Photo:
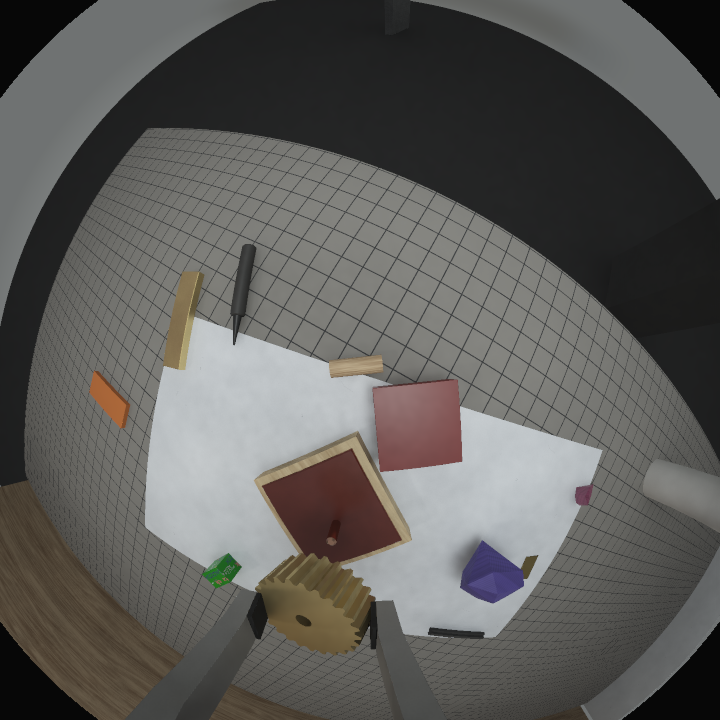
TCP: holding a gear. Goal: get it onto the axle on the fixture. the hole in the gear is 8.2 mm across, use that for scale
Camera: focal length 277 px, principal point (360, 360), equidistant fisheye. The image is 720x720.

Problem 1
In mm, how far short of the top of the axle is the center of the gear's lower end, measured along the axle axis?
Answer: 49 mm

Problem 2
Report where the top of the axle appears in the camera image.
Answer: (330, 542)

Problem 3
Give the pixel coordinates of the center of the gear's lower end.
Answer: (324, 593)

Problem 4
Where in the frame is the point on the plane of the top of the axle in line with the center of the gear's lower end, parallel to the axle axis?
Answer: (337, 544)

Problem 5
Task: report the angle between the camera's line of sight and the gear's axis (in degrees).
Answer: 52

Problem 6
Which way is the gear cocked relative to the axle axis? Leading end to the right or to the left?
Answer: Right

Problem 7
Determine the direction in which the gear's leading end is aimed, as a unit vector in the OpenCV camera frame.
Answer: [0.34, 0.06, 0.94]

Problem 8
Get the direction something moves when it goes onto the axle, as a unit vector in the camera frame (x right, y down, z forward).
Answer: [0.05, 0.06, 1.00]
